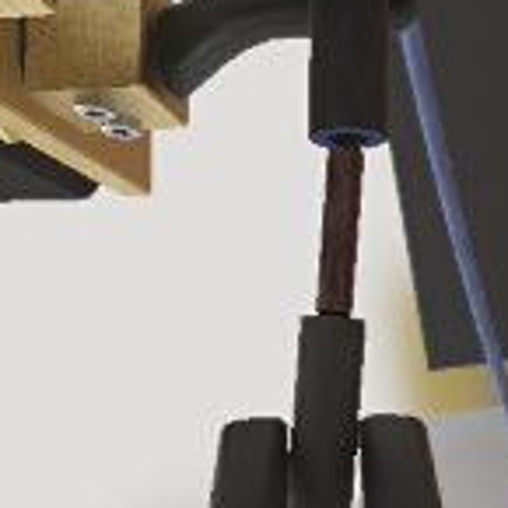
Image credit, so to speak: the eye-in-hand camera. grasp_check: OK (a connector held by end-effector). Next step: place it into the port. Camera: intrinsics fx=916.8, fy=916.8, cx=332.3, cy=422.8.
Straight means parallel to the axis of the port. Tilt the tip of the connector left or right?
Left
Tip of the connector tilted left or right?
Right
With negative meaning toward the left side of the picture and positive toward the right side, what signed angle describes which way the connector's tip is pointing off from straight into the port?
+3.7°
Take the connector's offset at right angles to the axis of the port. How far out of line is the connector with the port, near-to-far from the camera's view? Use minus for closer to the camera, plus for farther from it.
-4 mm
